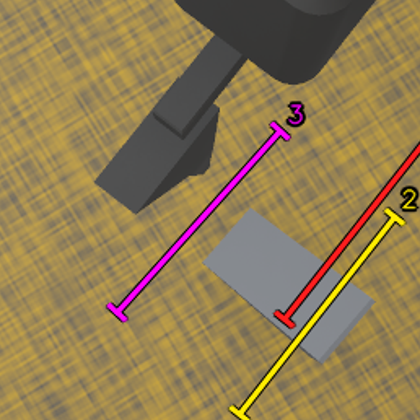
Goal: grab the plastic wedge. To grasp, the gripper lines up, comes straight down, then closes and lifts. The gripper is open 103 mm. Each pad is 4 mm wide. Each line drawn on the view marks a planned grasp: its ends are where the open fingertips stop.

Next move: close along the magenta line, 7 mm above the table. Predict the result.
The fingers miss it, and close on air.
